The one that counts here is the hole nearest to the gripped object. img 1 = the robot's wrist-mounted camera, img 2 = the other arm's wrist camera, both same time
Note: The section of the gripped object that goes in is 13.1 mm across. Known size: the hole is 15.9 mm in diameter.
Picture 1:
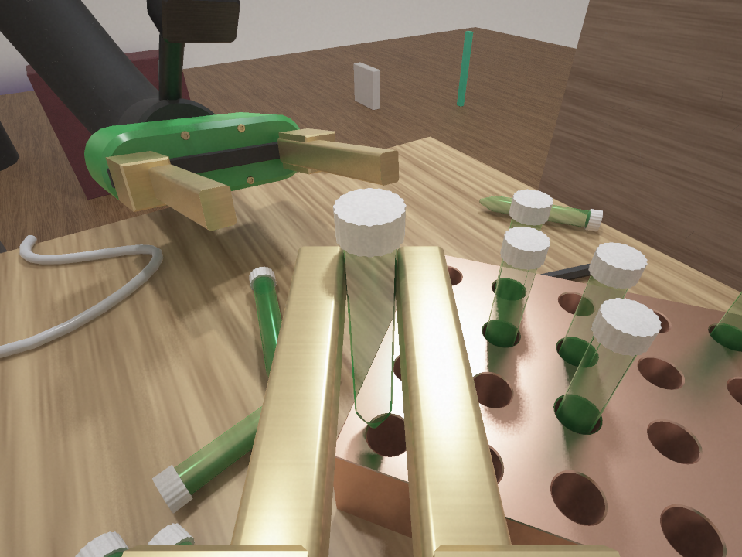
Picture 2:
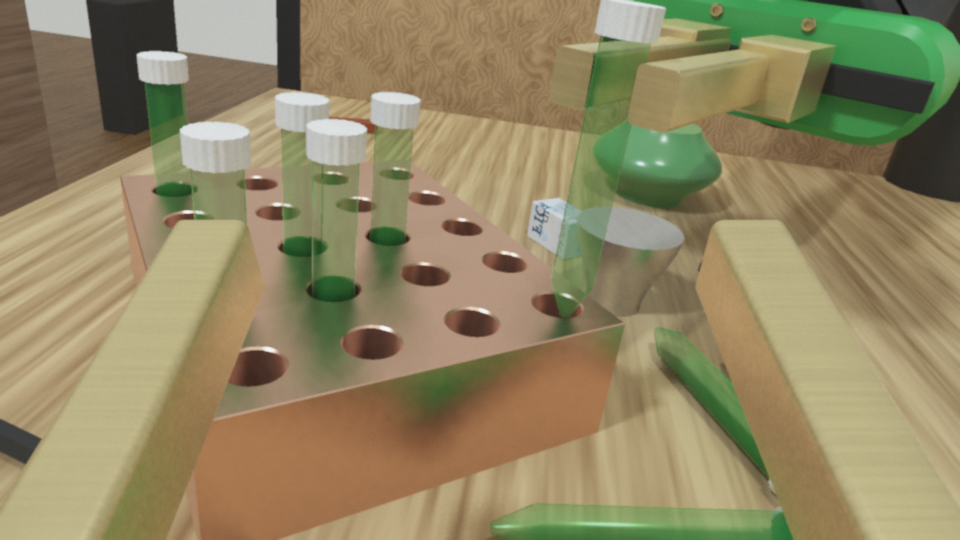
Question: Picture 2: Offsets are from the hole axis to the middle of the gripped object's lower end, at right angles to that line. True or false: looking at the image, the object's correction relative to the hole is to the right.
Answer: False
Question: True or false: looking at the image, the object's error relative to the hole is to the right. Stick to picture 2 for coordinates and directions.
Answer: True
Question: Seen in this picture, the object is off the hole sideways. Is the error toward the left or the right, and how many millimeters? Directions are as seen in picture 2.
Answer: Toward the right, 3.0 mm
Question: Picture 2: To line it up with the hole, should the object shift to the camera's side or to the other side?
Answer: the other side
